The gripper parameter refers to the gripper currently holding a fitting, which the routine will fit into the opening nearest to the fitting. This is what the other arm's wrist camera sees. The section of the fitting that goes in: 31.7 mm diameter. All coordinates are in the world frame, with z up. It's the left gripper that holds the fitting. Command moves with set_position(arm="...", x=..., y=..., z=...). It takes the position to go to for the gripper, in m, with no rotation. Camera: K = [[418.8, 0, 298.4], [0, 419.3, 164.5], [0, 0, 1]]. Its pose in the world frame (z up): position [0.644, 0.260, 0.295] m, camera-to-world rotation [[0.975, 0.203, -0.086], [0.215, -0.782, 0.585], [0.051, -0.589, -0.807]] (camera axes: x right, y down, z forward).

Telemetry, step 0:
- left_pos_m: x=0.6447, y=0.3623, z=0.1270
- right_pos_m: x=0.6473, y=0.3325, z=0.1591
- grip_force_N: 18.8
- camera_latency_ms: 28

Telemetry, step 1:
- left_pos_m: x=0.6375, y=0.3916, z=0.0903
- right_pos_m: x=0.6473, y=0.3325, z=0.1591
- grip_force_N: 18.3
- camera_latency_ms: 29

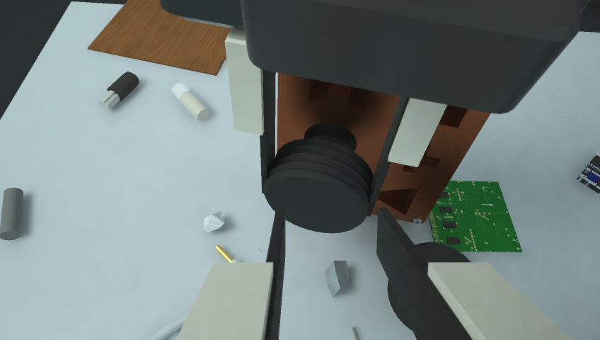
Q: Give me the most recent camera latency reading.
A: 29 ms
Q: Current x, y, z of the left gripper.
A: x=0.6375, y=0.3916, z=0.0903
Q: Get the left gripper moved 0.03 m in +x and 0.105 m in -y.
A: set_position(arm="left", x=0.6675, y=0.2866, z=0.0903)
